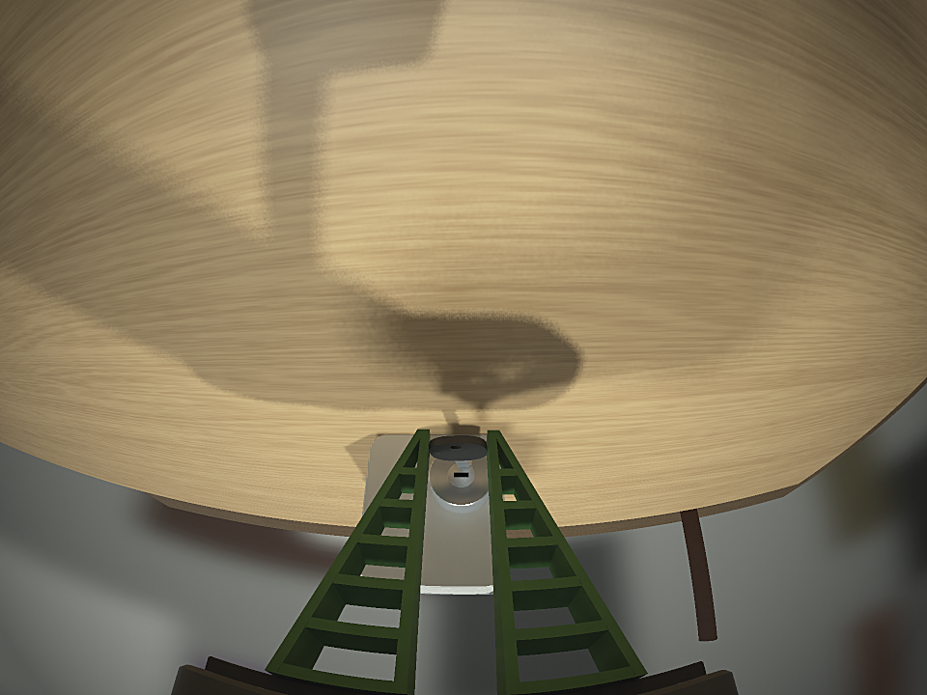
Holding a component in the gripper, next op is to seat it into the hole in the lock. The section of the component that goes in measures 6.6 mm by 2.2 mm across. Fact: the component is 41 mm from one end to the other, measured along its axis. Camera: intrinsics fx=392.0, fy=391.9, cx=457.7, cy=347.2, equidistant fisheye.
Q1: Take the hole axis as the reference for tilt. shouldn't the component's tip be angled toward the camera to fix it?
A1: yes
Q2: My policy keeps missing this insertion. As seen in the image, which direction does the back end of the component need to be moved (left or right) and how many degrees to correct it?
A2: Right, 6.4 degrees
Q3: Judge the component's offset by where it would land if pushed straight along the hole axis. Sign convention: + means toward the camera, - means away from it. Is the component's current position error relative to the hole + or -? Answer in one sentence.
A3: The error is -.
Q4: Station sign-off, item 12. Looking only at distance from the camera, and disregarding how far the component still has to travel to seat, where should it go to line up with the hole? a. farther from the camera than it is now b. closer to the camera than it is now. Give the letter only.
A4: b
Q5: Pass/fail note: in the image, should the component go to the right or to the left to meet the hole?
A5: To the left
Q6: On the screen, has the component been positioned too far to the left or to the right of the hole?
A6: It has been positioned too far to the right.
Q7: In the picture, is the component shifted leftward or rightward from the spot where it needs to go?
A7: It's shifted rightward.
